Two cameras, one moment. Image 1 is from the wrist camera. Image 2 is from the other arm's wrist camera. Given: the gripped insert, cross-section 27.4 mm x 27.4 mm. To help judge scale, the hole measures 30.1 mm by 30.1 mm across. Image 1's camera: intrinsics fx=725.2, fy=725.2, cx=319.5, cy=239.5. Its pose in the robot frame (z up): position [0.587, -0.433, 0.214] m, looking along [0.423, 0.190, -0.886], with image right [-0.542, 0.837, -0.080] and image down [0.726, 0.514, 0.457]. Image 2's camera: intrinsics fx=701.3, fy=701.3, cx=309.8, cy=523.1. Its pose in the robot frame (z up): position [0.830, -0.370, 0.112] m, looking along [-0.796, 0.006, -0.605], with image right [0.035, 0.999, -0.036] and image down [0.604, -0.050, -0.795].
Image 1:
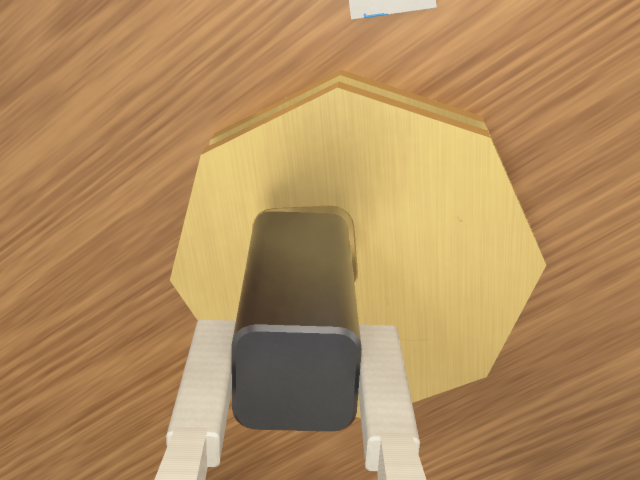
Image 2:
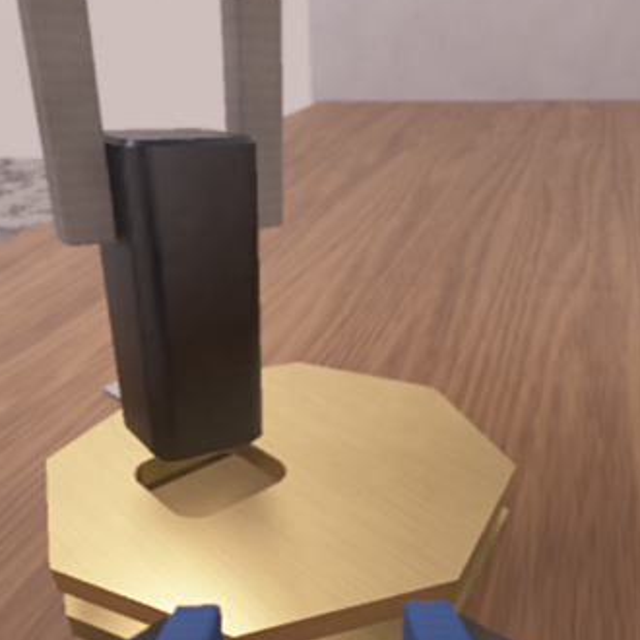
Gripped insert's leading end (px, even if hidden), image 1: (299, 254)
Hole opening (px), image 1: (305, 252)
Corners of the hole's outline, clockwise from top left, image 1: (250, 210), (351, 205), (358, 293), (263, 296)
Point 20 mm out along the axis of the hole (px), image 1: (298, 286)
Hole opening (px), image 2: (209, 471)
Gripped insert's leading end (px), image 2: (193, 431)
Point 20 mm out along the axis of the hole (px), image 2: (199, 396)
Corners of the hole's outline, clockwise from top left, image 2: (124, 470), (225, 427), (297, 472), (190, 524)
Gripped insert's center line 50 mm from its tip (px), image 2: (174, 202)
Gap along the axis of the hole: 9.4 mm
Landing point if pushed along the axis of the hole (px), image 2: (198, 464)
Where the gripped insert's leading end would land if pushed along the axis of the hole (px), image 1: (303, 239)

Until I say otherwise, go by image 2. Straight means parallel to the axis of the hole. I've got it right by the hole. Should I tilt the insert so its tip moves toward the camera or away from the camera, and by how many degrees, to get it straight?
Tip away from the camera, 4.0°

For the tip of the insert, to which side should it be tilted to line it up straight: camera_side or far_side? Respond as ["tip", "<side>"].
["tip", "far_side"]

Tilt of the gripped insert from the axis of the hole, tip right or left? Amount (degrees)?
Left, 3.9°

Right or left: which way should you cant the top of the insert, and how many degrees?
Left, 3.9 degrees

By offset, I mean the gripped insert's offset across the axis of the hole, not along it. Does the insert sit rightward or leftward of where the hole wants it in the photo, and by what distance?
Leftward, 2.5 mm

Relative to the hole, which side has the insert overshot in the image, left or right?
Left

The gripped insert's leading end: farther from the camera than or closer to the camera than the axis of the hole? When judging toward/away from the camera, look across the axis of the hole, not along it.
Farther

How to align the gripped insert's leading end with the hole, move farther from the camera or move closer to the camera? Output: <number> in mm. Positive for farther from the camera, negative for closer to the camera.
-3.9

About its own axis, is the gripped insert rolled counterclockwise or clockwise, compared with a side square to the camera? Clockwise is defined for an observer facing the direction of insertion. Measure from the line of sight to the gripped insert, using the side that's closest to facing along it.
Counterclockwise

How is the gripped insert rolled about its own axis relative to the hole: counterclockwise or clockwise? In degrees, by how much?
Clockwise, 7.6°

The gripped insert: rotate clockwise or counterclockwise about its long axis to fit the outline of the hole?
Counterclockwise

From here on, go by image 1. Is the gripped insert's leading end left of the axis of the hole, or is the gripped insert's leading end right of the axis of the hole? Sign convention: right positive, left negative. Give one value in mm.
-1.6
